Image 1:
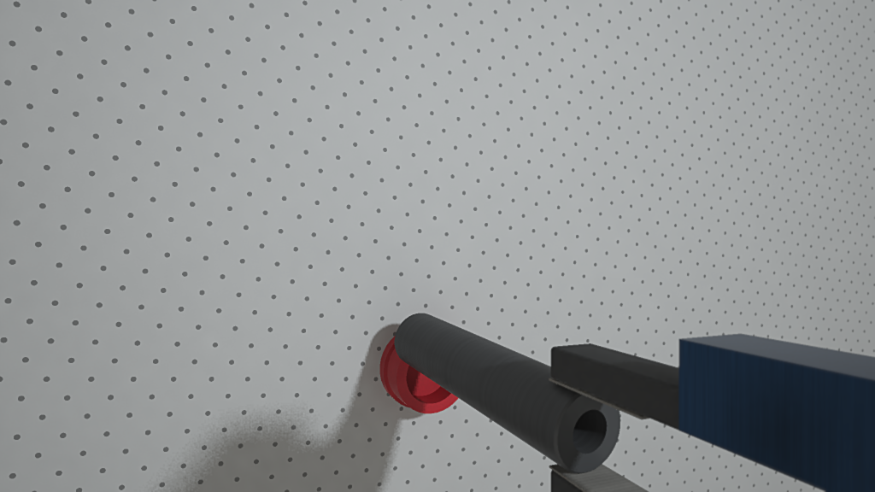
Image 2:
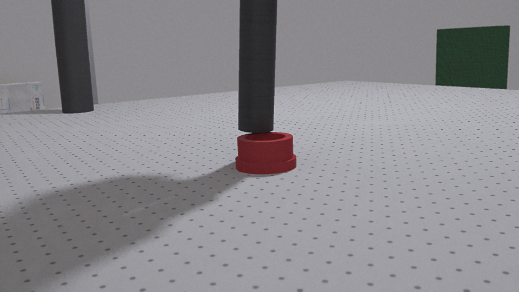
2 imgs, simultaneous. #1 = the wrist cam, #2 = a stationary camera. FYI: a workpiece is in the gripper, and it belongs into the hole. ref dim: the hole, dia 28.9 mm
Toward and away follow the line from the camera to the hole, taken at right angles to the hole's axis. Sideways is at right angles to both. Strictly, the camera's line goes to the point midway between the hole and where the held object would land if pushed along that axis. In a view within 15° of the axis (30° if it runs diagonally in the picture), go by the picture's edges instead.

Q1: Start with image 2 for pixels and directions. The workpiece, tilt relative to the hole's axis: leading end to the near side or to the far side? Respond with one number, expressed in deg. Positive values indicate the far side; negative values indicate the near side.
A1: 3

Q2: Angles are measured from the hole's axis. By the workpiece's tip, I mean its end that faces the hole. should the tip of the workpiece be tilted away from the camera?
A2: no

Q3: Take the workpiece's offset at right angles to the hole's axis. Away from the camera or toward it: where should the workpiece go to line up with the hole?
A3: Toward it

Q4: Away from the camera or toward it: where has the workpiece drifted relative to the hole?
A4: Away from it

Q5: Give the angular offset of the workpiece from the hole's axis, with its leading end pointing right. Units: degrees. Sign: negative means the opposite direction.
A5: -4

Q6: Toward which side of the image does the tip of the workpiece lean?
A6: Left
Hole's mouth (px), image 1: (433,375)
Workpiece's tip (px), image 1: (419,339)
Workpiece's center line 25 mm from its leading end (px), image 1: (442,352)
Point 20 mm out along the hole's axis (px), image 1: (449,385)
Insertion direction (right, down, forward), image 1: [-0.40, -0.03, 0.92]
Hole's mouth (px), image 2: (264,136)
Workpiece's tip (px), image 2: (255,129)
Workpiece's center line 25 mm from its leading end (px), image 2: (256,95)
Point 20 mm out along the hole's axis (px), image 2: (263,108)
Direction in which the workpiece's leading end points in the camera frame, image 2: [-0.02, 0.97, 0.24]
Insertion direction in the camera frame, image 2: [0.04, 0.98, 0.19]
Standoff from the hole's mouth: 2 mm
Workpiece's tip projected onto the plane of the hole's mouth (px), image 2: (255,132)
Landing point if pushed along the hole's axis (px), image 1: (417,338)

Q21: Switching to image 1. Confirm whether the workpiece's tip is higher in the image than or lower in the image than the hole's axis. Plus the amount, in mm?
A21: 12 mm higher

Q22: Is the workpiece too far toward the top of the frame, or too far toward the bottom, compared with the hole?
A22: Too far toward the top
